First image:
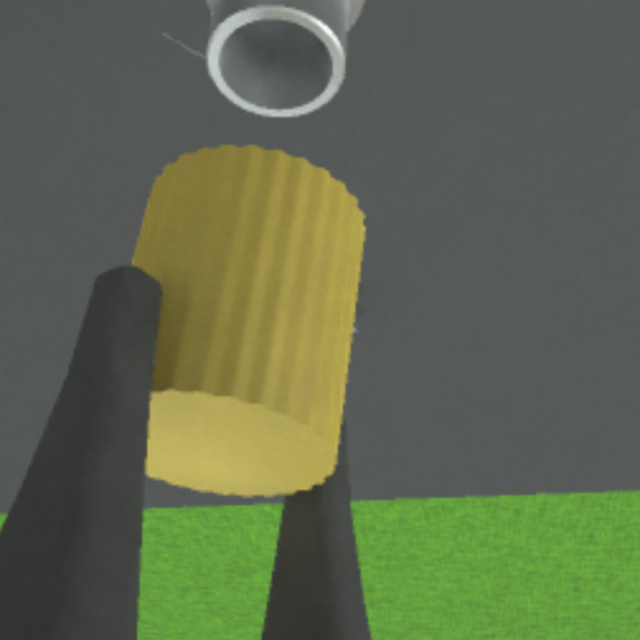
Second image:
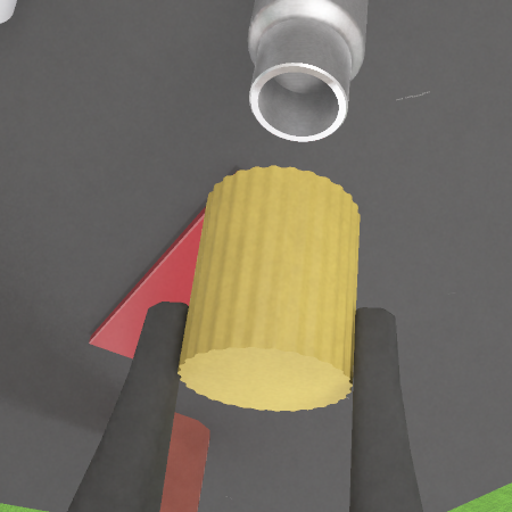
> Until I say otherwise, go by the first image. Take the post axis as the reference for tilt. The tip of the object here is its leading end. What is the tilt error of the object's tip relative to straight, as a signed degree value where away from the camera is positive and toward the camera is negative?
-4°

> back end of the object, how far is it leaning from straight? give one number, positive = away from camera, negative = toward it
+4°

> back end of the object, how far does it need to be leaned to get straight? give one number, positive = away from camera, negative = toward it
-4°

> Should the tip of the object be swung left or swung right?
It should be swung left.
